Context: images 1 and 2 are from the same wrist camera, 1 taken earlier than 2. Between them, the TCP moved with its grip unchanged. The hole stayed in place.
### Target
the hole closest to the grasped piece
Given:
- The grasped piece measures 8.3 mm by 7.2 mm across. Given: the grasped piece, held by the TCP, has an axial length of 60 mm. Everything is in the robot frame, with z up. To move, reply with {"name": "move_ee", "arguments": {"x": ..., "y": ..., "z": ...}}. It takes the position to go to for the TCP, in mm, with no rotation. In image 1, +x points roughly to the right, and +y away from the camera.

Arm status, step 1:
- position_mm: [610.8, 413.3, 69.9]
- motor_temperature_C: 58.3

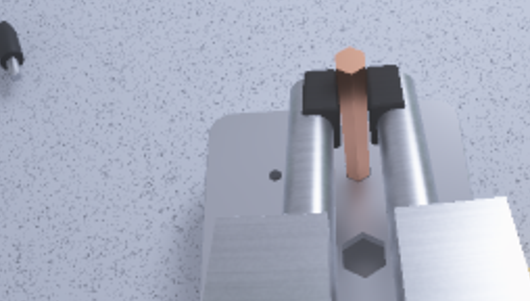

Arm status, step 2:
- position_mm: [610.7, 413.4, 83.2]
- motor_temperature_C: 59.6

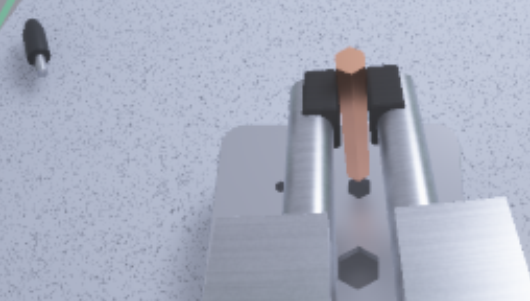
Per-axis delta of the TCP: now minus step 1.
[-0.1, 0.1, 13.3]

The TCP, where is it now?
[610.7, 413.4, 83.2]

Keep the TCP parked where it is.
{"name": "move_ee", "arguments": {"x": 610.7, "y": 413.4, "z": 83.2}}

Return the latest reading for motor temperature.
59.6 C
